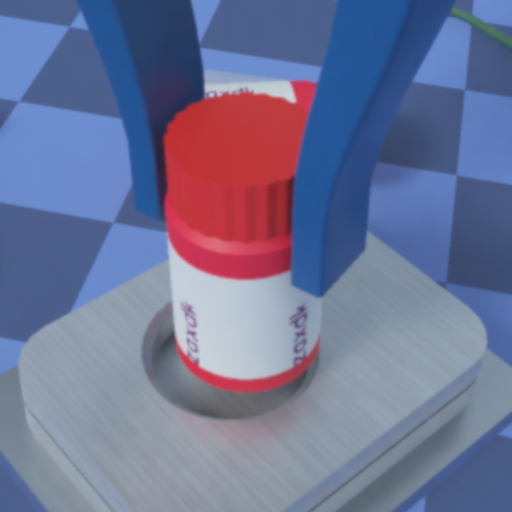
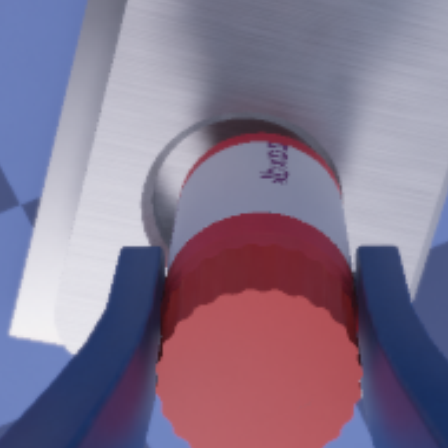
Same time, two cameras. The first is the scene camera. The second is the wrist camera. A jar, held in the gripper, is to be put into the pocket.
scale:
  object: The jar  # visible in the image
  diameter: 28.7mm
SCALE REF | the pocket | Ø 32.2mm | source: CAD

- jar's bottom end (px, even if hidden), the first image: [248, 342]
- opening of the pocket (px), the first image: [231, 348]
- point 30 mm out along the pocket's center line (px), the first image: [235, 241]
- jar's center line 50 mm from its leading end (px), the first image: [245, 143]
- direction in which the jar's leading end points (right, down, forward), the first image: [-0.01, 0.78, 0.63]
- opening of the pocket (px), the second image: [242, 206]
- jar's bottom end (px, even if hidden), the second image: [260, 203]
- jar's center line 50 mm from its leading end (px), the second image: [259, 374]
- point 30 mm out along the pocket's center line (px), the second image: [250, 294]
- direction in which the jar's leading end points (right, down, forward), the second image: [-0.03, -0.25, 0.97]
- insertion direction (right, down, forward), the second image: [-0.09, -0.24, 0.97]
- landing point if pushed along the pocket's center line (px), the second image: [259, 197]
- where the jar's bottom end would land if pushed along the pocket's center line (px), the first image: [247, 350]
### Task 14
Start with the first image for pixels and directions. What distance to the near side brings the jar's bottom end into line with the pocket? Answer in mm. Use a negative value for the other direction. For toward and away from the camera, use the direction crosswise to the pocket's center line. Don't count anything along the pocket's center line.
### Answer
-0.4
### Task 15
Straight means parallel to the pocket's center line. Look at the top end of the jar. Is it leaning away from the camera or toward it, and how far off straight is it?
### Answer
Away from the camera, 2 degrees
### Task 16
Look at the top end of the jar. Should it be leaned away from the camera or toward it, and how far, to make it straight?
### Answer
Toward the camera, 2 degrees
